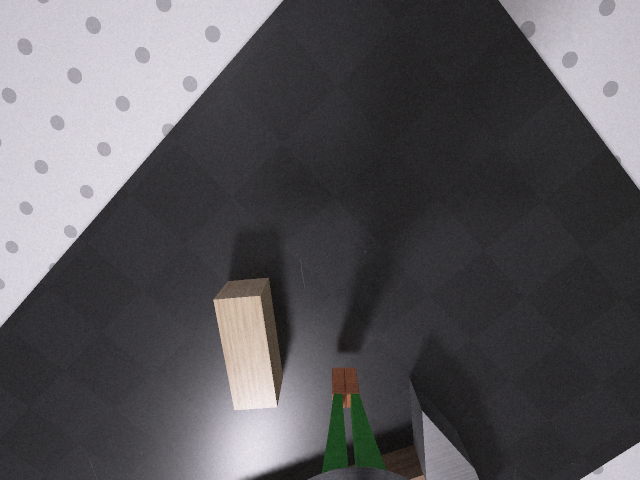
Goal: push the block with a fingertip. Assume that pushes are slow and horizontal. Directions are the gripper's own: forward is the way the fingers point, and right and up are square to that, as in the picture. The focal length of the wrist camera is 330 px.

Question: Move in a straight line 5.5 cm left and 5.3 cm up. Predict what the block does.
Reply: It slides, and turns counterclockwise by about 25° (seen from above).
